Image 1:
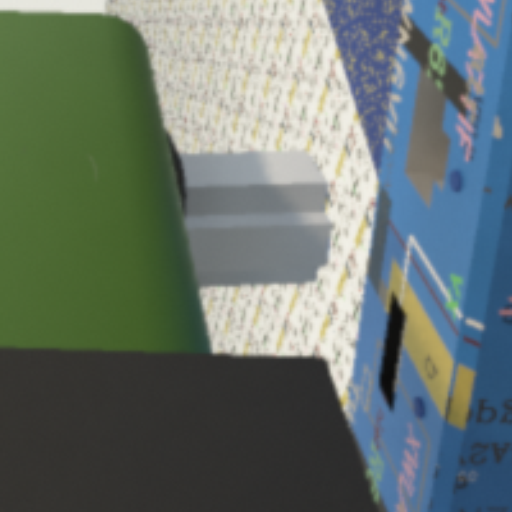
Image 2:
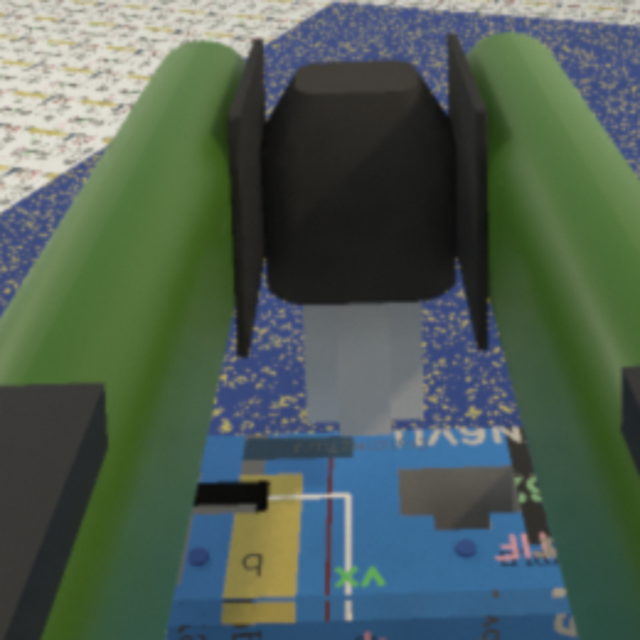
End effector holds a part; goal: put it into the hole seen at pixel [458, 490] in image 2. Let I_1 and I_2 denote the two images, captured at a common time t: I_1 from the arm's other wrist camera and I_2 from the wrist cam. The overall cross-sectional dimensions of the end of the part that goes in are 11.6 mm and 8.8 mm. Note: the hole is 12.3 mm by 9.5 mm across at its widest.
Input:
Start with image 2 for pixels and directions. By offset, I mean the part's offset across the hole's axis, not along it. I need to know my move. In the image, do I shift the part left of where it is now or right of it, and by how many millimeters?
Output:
Right of it, 9.5 mm

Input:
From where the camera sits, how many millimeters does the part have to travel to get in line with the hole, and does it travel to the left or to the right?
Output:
9.5 mm, to the right

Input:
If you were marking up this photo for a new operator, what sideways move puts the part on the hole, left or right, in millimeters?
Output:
Right, 9.5 mm

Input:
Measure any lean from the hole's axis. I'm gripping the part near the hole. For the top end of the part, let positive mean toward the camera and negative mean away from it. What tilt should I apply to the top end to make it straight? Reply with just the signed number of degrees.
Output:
-3

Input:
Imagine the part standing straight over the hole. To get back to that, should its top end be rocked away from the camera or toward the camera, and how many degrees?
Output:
Away from the camera, 3 degrees.

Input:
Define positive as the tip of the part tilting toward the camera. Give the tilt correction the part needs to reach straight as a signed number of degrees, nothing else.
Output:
3
